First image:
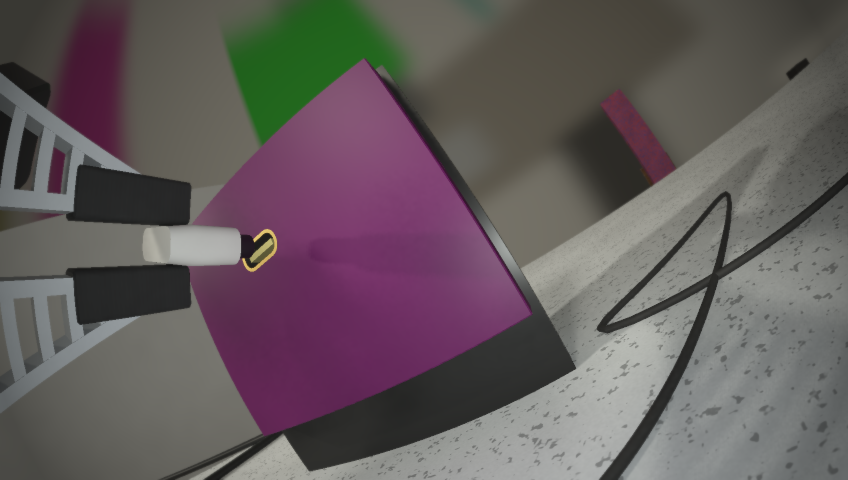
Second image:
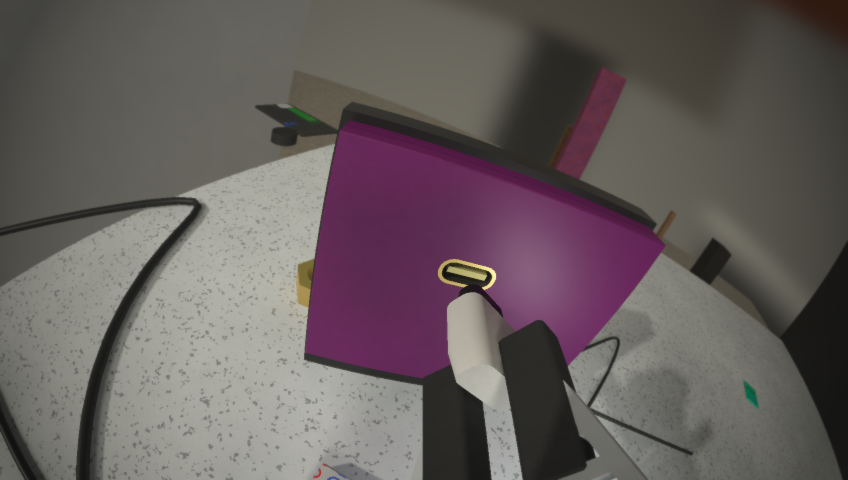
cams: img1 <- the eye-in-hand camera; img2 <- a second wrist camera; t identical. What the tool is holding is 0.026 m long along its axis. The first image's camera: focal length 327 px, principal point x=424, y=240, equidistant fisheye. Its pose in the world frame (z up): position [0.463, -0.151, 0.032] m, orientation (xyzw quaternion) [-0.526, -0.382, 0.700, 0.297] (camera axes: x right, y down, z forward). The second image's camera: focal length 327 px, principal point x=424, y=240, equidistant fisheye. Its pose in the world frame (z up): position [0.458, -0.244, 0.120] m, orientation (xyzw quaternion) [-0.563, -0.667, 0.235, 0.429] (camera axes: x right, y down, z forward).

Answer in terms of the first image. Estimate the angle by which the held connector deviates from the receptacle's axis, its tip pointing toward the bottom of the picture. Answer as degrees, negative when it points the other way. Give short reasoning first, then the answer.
Tip at x=239, y=246
20 mm back along its center line: x=178, y=245
If it were straight, that would be at x=181, y=246
The difference has a component of 1.4 px toward the top of the picture
At about 4.25 px/mm, that's 1.4 / 4.25 = 0.3 mm
Its back end leans asin(0.3 / 20) = 1° that way, so its tip points toward the bottom of the picture
Answer: 1

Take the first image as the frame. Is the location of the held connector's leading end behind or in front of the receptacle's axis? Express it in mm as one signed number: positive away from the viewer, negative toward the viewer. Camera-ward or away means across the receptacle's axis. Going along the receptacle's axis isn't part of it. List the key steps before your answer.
The first image: tip at x=239, y=246, receptacle at x=258, y=250
The second image: tip at x=480, y=303, receptacle at x=467, y=275
Let g be the gap along the axis, d the offset away from the first image's camera, and s the offset downward in the first image
s ≈ -1.3 mm
In the first image it looks 5.7 mm out along the axis: 0.7 g + 0.71 d + 0.01 s = 5.7
In the second image it looks 7.6 mm out along the axis: 0.64 g - 0.67 d + 0.37 s = 7.6
Solving: g = 10.4 mm, d = -2.2 mm
Answer: -2.2

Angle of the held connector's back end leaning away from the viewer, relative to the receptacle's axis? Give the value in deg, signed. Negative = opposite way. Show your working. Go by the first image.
If it were straight, the held connector would be seen about 48° from end-on
It's seen about 52° from end-on
Its back end leans 52 - 48 = 4° away from the viewer, so its tip points toward the viewer
Answer: 4

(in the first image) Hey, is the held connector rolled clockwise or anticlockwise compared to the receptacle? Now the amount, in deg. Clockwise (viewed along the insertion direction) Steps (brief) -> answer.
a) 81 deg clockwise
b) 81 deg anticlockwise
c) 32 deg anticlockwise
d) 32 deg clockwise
Across its tip, its midline runs from x=239, y=257 to x=239, y=235
Matched to the receptacle, that would run from x=242, y=256 to x=236, y=236
So it's rolled about 32° clockwise
Answer: d
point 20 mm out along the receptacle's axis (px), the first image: x=208, y=251
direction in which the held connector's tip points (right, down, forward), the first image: [0.34, 0.03, 0.94]
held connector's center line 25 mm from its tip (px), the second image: x=492, y=383
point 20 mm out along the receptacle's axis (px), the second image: x=476, y=330
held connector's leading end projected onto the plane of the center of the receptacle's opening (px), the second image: x=475, y=277
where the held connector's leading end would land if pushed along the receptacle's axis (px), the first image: x=263, y=246
